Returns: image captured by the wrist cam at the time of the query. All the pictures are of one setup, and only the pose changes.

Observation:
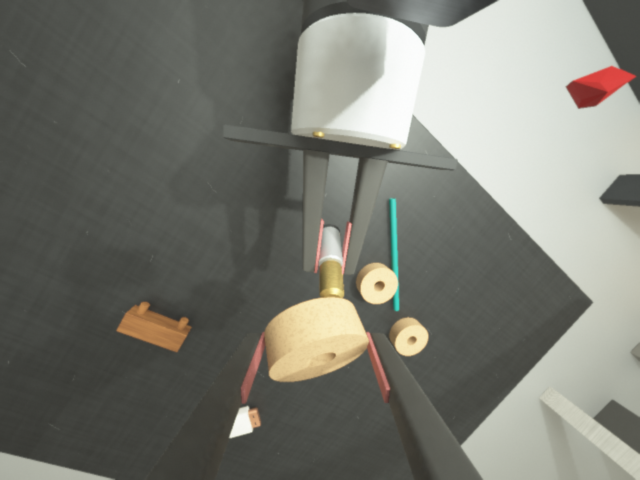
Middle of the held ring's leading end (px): [311, 324]
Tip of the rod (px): [332, 298]
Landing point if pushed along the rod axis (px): [311, 299]
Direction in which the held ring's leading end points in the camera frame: [-0.28, -0.68, 0.68]

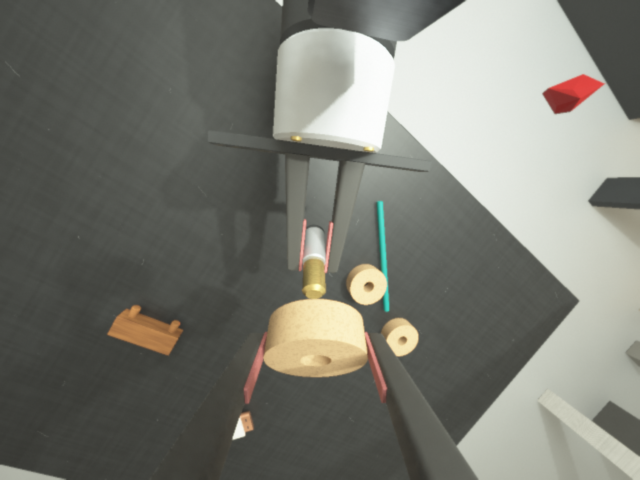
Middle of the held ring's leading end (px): [316, 323]
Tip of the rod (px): [313, 294]
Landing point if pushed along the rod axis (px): [315, 292]
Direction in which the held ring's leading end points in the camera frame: [0.00, -0.69, 0.72]
